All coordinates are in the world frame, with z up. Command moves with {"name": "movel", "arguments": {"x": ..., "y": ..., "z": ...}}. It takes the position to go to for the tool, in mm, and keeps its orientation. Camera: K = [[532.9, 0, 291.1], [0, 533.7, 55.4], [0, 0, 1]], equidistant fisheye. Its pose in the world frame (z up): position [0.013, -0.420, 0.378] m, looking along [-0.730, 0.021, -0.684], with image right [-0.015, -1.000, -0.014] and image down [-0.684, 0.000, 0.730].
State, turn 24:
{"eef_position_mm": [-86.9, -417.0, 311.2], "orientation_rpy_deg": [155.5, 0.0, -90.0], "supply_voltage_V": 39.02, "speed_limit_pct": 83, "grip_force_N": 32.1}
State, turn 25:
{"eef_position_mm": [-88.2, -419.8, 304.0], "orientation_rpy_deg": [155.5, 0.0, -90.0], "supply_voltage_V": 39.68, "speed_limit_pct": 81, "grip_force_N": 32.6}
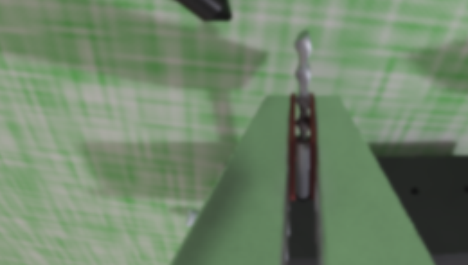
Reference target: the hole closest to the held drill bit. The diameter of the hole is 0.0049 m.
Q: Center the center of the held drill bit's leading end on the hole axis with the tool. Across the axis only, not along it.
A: {"name": "movel", "arguments": {"x": -88.2, "y": -419.9, "z": 303.8}}

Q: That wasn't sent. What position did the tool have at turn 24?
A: [-86.9, -417.0, 311.2]

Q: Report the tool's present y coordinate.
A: -419.8

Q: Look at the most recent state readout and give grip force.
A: 32.6 N
